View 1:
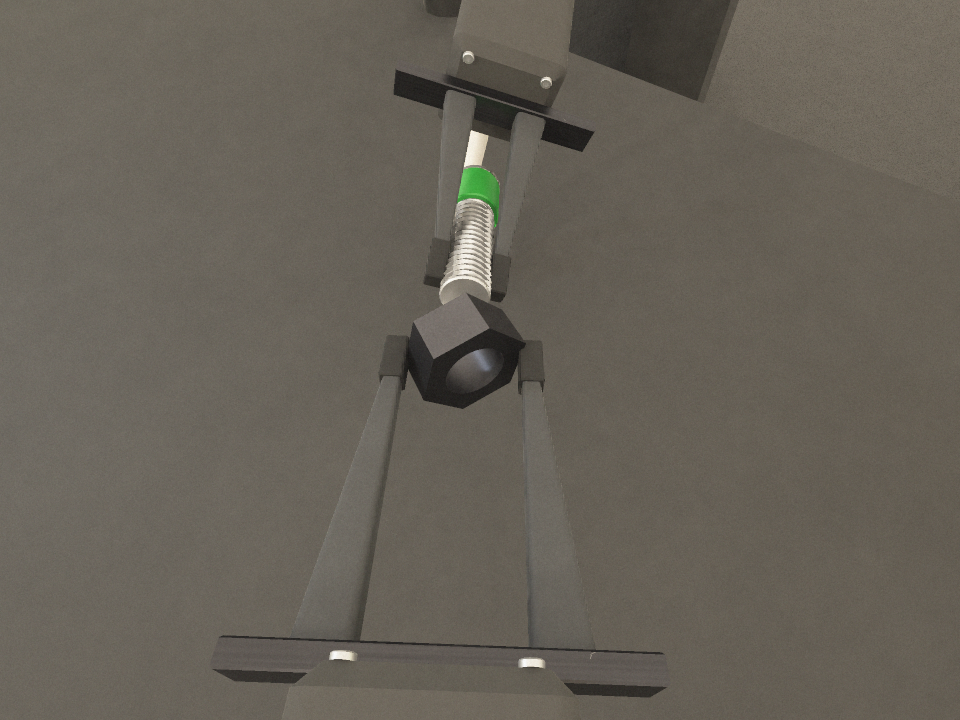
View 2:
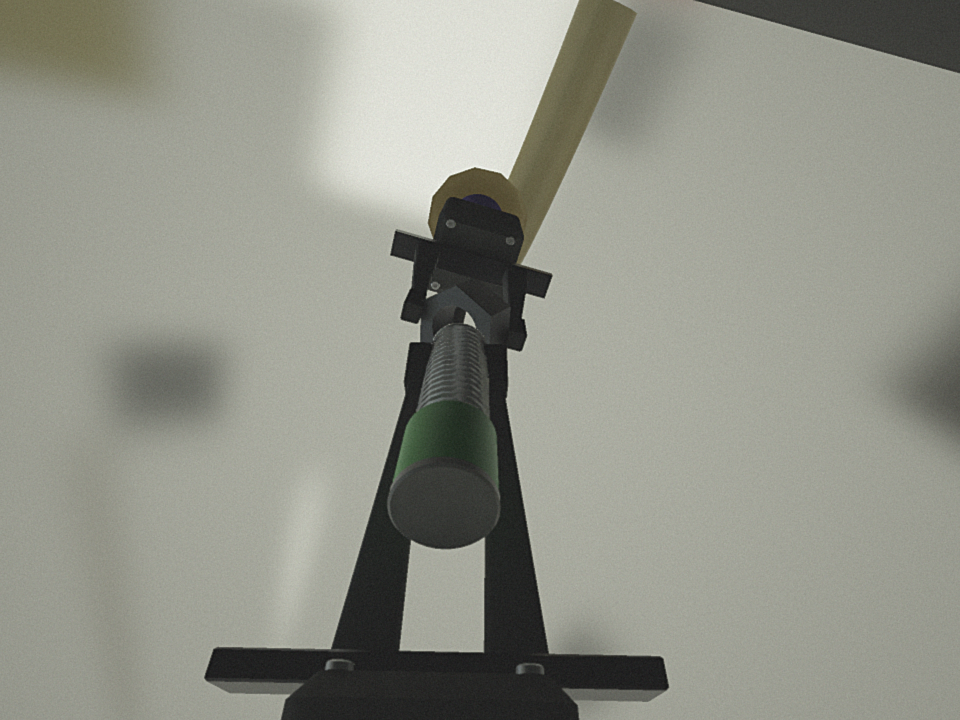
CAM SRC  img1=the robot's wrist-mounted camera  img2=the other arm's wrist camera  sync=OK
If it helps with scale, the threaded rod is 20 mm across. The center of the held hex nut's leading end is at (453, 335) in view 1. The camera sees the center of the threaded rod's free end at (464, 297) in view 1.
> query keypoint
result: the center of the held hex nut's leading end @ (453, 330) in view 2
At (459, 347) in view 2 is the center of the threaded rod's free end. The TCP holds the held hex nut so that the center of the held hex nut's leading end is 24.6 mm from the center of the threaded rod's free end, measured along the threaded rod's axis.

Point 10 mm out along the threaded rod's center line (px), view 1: (462, 316)
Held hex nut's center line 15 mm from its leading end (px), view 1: (472, 367)
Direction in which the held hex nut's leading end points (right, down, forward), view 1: [-0.43, -0.70, 0.57]
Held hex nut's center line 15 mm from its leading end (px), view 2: (471, 322)
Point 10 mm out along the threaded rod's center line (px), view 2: (460, 336)
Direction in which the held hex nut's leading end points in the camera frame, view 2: [-0.46, 0.29, -0.84]
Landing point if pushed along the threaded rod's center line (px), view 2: (450, 358)
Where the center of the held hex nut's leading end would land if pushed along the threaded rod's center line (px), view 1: (459, 287)
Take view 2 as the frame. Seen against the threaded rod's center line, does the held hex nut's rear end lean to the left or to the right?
Right
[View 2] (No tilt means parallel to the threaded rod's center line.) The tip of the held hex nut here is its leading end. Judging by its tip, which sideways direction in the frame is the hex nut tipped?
Left
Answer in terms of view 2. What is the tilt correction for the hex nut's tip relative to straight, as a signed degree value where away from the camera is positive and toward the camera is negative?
+3°
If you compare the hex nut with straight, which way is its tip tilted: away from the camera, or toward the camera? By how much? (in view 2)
Toward the camera, 3 degrees
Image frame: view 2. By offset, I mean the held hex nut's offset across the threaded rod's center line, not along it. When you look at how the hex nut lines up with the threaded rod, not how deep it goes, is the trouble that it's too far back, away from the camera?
Yes
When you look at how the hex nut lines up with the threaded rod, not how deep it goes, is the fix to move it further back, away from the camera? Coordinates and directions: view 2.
No
